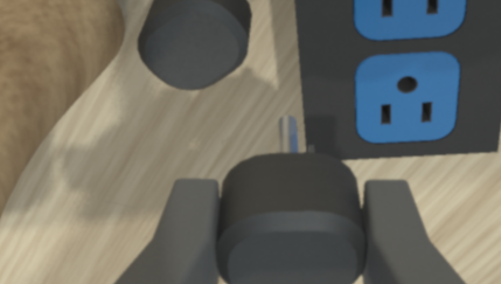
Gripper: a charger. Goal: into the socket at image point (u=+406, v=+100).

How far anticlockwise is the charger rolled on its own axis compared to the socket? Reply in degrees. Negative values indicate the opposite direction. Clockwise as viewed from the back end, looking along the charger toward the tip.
-4
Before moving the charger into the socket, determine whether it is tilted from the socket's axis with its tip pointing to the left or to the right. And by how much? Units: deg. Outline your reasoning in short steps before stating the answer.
Tip at (287, 138)
30 mm back along its center line: (291, 226)
If it were straight, that would be at (285, 226)
The difference has a component of 5.0 px to the right
At about 4.44 px/mm, that's 5.0 / 4.44 = 1.1 mm
Its back end leans asin(1.1 / 30) = 2° that way, so its tip points to the left
Answer: 2° left
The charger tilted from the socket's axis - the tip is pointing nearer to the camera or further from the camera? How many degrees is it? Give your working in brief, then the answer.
If it were straight, the charger would be seen about 40° from end-on
It's seen about 41° from end-on
Its back end leans 41 - 40 = 1° further from the camera, so its tip points nearer to the camera
Answer: 1° nearer
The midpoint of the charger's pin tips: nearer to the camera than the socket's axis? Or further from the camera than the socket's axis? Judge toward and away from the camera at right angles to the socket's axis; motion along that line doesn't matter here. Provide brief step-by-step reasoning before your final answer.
Tip at (287, 138), socket at (406, 100)
Gap along the axis ≈ 28.2 mm
Pushed straight in, it lands at (288, 77)
Its miss has a component of 36.3 px nearer to the camera
Scale that way ≈ 2.65 px/mm
Offset = 36.3 / 2.65 = 13.7 mm
Answer: nearer
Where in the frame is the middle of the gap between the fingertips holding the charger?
(291, 215)
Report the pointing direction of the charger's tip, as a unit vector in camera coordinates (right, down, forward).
[-0.05, -0.54, 0.84]
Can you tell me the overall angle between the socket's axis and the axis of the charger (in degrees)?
2
